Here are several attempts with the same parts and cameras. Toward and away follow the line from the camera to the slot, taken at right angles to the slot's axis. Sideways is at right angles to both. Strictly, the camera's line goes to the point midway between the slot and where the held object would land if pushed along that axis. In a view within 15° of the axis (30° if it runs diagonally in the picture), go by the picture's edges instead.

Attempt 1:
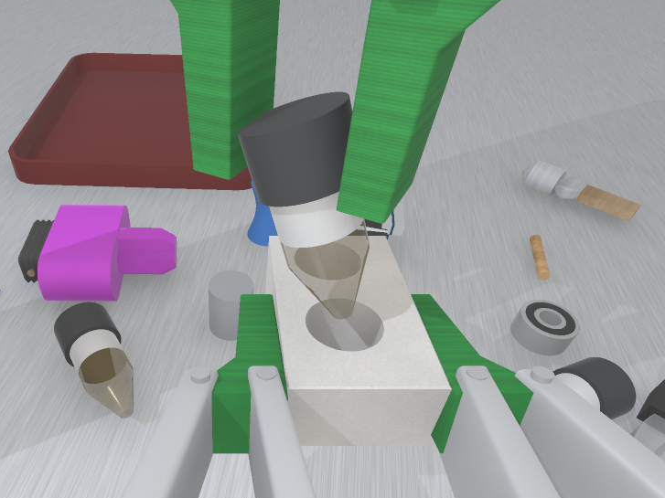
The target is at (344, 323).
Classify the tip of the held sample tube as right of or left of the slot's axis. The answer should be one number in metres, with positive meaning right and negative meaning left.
-0.0009
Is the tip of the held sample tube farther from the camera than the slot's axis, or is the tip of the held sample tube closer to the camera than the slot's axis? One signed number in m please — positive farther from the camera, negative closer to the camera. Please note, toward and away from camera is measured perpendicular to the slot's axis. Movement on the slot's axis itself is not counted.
-0.0031
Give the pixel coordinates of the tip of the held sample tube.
(342, 313)
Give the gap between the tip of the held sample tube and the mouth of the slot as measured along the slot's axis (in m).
0.0059 m

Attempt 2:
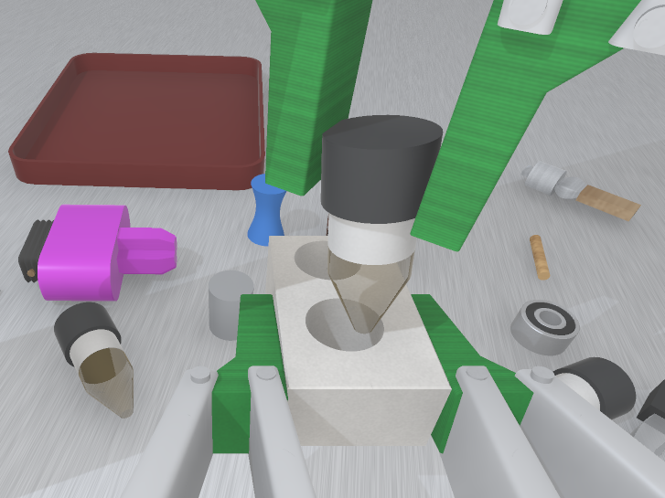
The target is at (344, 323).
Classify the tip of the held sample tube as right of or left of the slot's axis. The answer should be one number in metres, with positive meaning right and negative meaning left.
0.0050
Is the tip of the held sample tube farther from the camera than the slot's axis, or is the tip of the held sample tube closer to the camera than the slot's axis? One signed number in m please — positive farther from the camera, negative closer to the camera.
-0.0007
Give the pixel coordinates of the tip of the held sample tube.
(363, 327)
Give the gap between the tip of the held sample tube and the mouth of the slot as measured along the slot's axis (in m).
0.0005 m

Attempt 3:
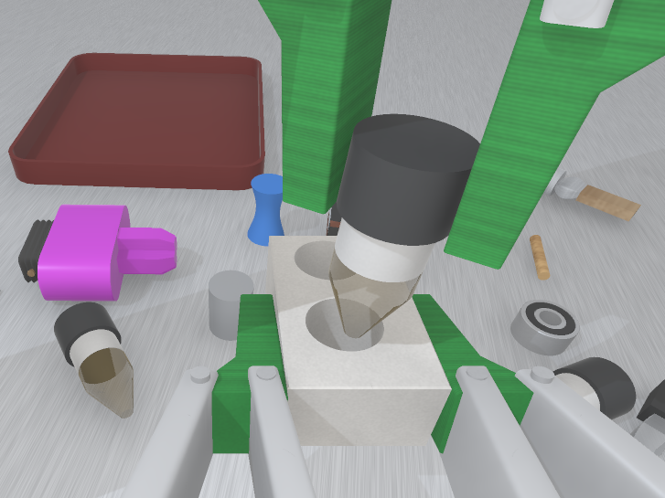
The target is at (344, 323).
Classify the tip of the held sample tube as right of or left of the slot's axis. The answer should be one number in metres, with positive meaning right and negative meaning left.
0.0026
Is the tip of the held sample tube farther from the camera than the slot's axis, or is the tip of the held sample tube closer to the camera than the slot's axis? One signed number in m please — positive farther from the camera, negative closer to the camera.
-0.0054
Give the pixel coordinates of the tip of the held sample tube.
(353, 331)
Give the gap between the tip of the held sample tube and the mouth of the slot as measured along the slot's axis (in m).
0.0028 m

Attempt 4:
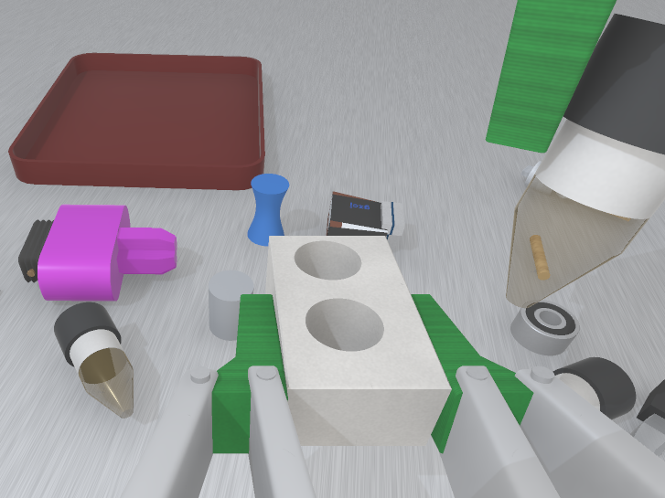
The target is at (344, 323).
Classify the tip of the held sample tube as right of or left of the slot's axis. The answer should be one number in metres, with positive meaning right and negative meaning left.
0.0341
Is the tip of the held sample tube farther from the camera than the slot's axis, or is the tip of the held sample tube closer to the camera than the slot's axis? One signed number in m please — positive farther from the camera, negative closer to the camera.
-0.0015
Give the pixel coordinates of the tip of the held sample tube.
(517, 301)
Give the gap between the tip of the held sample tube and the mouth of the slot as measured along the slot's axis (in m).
0.0224 m
